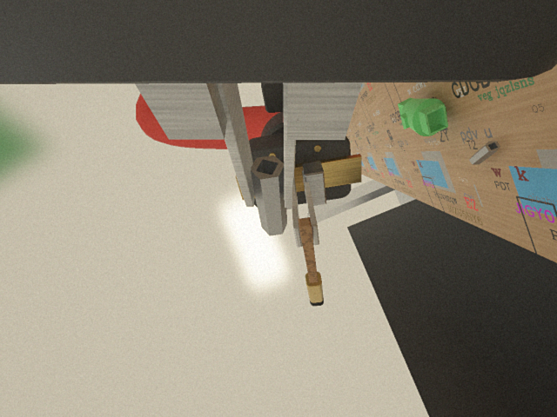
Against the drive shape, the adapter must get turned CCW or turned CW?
CCW
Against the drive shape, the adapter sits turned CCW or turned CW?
CW
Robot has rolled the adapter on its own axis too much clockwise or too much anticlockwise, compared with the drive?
clockwise
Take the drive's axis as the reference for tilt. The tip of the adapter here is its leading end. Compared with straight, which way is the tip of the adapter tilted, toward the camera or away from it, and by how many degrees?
Away from the camera, 3°
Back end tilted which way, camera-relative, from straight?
Toward the camera.
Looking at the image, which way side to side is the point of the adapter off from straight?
Left
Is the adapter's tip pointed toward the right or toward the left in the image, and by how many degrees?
Toward the left, 6°
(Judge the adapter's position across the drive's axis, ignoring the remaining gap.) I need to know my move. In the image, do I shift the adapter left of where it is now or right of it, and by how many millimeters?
Right of it, 15.6 mm
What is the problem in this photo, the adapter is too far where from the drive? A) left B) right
A
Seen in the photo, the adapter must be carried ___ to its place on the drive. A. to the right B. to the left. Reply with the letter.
A
